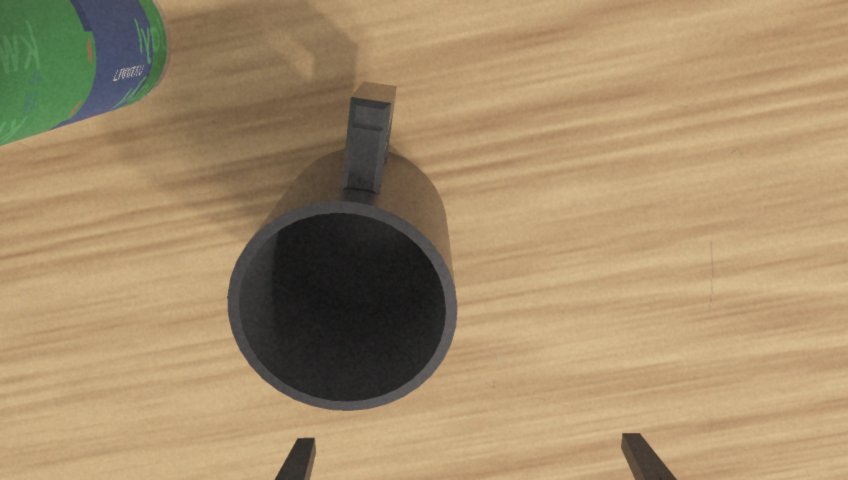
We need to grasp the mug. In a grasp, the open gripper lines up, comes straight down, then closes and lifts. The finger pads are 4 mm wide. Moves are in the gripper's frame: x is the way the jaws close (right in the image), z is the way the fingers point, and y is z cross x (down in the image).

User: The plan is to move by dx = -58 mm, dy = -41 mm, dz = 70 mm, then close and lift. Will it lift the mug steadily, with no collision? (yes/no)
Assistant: no

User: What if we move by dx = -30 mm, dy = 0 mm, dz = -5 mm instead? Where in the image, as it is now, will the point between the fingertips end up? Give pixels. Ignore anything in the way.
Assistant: (341, 456)

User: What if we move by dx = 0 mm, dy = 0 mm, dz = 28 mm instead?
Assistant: (461, 382)

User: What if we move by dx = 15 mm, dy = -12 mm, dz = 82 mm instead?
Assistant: (495, 271)
